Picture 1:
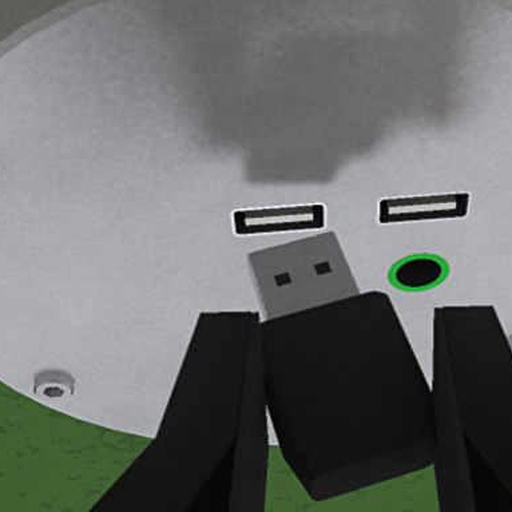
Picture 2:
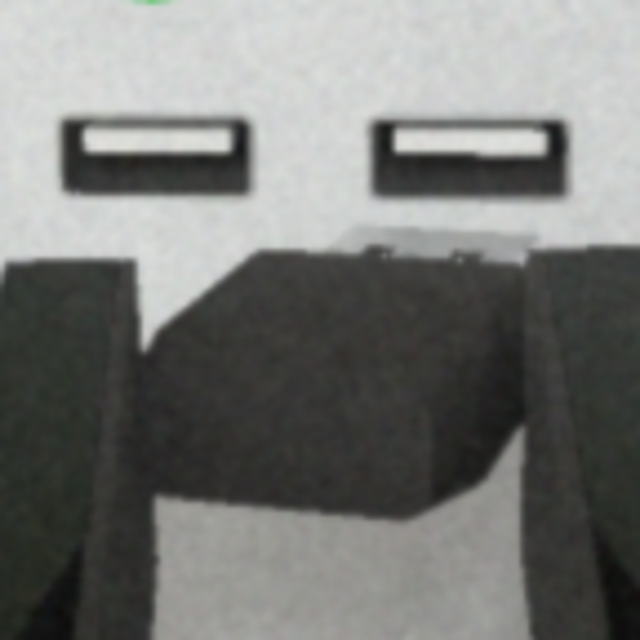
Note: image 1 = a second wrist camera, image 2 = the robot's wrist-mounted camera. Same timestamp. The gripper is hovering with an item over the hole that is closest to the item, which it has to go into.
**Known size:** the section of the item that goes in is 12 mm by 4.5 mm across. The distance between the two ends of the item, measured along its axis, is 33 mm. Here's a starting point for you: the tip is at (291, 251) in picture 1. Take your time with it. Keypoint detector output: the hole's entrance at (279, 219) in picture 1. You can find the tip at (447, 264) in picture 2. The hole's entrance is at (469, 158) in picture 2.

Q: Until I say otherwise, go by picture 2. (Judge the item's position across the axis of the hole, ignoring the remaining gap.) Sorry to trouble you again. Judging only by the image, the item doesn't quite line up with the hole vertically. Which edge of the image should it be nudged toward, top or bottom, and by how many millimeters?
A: Top, 4.4 mm
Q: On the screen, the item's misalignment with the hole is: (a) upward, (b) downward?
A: (b) downward
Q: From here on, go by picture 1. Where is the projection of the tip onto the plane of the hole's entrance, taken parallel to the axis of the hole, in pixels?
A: (286, 198)
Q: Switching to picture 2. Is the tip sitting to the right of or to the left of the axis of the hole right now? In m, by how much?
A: 0.0012 m left
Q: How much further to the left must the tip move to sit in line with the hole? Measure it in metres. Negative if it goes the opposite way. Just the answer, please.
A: -0.0012
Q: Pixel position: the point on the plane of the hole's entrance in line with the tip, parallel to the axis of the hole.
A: (450, 223)
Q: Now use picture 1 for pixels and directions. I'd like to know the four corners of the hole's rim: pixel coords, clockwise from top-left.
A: (232, 210), (323, 203), (324, 227), (235, 234)
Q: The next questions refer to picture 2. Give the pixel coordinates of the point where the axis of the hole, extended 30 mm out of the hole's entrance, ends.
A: (460, 291)
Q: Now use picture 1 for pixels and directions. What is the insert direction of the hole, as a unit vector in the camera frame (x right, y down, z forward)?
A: [-0.09, -0.72, 0.68]
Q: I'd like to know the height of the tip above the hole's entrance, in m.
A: 0.0095
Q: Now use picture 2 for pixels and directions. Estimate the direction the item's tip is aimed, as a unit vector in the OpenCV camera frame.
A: [0.31, -0.13, 0.94]
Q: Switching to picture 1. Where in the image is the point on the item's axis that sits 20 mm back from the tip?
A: (338, 376)
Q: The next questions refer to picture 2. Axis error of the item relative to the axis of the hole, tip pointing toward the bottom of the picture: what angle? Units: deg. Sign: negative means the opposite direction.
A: 0
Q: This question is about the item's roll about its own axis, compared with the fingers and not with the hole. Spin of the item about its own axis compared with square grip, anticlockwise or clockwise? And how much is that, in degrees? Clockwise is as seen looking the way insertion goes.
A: 0 degrees
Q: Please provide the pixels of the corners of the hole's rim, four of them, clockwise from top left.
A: (371, 118), (567, 119), (567, 198), (372, 196)
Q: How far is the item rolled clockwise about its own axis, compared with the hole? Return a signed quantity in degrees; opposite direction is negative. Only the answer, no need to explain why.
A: -1
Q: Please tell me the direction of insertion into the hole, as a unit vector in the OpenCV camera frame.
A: [0.09, -0.14, 0.99]
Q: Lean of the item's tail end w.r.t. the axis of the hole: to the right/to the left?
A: left
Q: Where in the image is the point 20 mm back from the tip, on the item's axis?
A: (354, 363)
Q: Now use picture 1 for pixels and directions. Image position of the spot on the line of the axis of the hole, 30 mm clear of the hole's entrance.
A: (293, 406)
